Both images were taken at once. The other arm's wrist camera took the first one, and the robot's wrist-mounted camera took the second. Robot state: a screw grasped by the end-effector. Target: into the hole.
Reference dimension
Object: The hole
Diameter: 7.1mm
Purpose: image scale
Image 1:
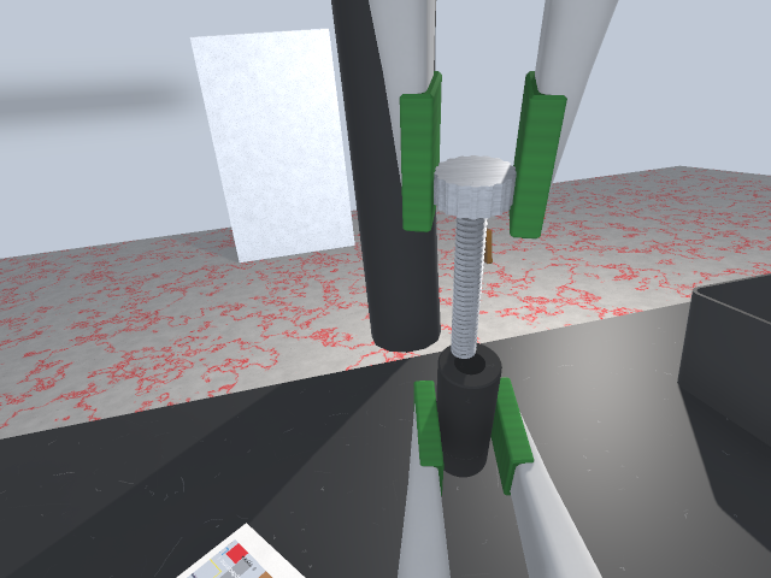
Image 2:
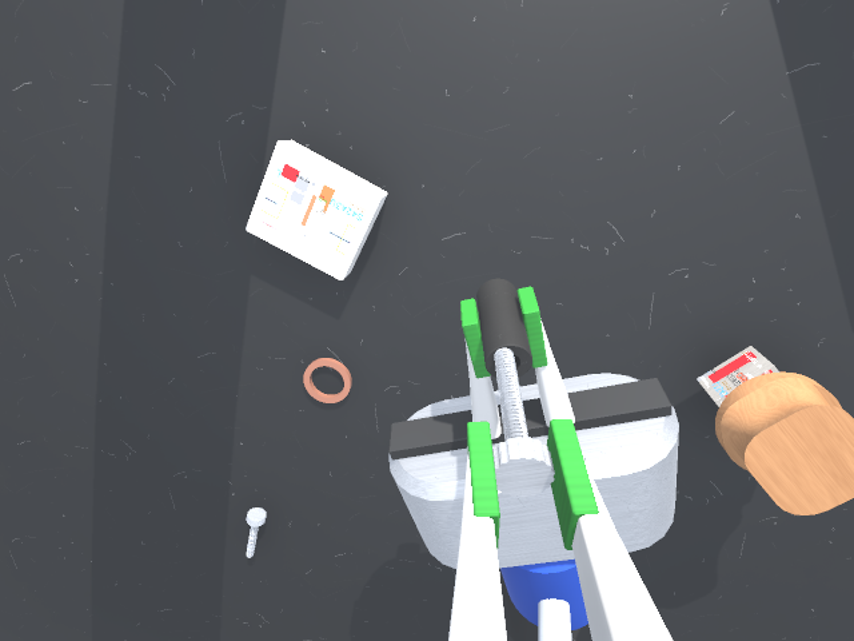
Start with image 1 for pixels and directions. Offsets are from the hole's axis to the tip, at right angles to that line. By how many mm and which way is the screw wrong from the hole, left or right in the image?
1.7 mm left

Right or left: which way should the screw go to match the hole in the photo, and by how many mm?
Right, 1.7 mm

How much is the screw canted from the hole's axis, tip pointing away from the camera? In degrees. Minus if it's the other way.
-1

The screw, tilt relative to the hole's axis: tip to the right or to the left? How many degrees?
right, 1°

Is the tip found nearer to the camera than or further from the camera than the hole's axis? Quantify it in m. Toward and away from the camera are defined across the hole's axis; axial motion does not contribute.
further, 0.0034 m

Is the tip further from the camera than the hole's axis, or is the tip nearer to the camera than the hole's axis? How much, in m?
further, 0.0034 m
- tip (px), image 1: (463, 350)
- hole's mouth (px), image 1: (469, 362)
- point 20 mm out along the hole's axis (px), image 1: (476, 294)
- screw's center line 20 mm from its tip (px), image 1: (467, 281)
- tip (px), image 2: (503, 355)
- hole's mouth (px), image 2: (508, 363)
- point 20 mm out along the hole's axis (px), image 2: (517, 412)
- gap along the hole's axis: 0.0002 m
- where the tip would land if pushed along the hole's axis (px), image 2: (503, 354)
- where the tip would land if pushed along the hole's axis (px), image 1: (463, 351)
